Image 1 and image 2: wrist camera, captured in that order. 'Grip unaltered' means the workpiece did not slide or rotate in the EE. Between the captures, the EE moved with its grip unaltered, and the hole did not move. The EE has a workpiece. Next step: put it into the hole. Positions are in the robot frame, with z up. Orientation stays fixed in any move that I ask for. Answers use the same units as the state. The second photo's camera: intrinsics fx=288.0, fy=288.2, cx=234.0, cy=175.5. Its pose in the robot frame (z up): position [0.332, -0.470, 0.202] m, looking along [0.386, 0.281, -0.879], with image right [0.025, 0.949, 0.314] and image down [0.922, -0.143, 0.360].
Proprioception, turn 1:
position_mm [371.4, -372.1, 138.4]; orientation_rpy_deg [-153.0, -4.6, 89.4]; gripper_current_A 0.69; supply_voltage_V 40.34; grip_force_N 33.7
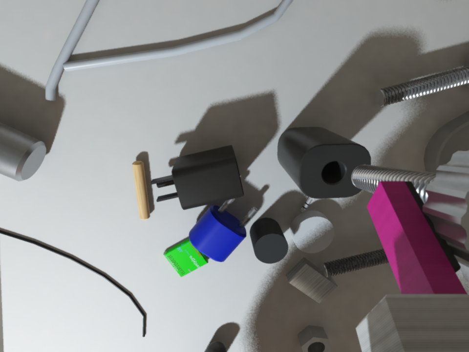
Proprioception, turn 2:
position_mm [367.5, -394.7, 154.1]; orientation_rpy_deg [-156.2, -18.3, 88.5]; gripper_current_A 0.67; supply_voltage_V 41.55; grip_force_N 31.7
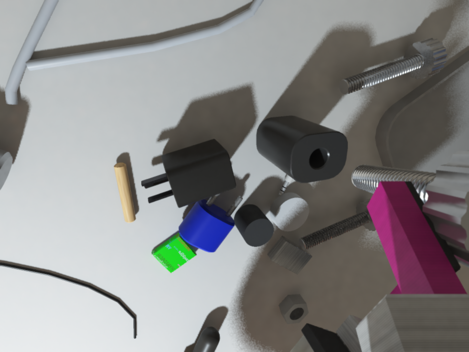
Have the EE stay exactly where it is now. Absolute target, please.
[367.5, -394.7, 154.1]
